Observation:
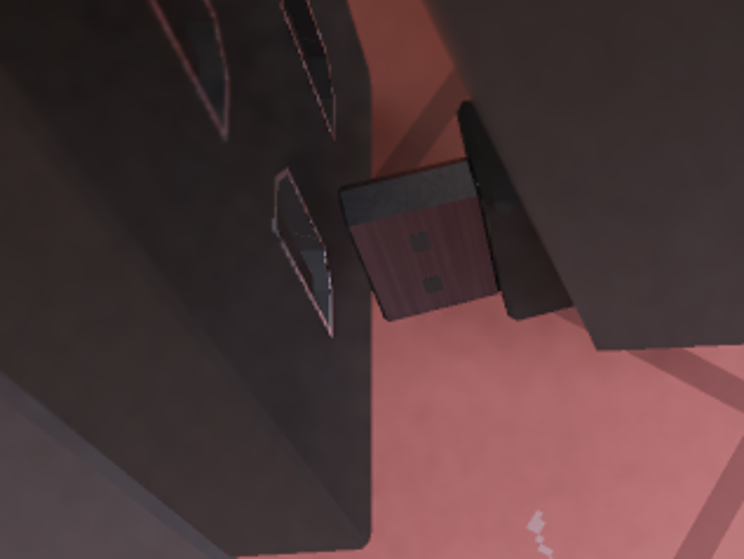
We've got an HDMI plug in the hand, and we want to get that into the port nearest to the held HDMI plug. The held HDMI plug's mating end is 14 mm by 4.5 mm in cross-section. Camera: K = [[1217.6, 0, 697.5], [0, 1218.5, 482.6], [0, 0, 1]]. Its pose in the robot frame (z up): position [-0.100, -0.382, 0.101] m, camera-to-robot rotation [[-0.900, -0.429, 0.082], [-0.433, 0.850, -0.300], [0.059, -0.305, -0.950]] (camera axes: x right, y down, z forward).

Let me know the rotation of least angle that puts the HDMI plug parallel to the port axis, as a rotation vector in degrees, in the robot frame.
[0, 0, -13]
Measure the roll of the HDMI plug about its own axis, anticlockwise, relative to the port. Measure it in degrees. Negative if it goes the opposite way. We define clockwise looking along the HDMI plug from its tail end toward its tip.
-1
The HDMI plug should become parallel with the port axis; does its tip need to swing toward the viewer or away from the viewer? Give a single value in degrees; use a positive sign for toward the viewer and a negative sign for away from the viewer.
-7
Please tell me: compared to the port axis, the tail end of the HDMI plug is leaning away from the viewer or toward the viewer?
away
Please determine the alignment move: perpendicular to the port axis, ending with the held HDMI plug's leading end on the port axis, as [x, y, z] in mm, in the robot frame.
[-0.4, 0.7, 2.2]
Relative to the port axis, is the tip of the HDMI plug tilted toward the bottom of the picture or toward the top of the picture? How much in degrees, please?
12 degrees down
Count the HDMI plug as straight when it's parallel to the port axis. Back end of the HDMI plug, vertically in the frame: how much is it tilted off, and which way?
12°, up
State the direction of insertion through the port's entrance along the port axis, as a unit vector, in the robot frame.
[0.86, 0.50, 0.00]
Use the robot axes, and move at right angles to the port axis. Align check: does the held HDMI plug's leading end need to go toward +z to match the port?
yes
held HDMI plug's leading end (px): (359, 251)
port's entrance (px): (305, 248)
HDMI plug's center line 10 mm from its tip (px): (497, 217)
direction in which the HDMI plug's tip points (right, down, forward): [-0.95, 0.27, -0.15]
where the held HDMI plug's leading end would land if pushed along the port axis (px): (313, 253)
